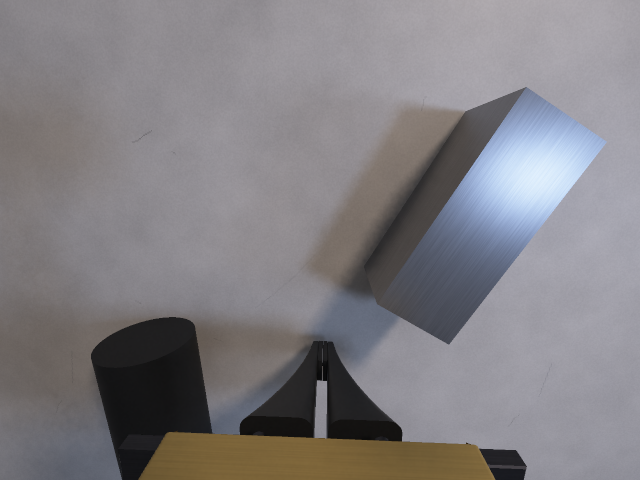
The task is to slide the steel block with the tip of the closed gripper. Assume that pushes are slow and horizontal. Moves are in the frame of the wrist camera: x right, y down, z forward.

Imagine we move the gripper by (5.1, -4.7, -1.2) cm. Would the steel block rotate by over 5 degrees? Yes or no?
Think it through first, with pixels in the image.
The push goes from (322, 350) to (435, 257).
In the image, it goes mostly right.
The center of mass is at (457, 218). Projected to the push's height, it's at (443, 212).
The push's line passes below the center of mass.
Pushing right, below the center of mass, turns it counterclockwise.
Answer: Yes

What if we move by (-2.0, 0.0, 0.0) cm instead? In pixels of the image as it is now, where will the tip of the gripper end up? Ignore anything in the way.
(283, 350)
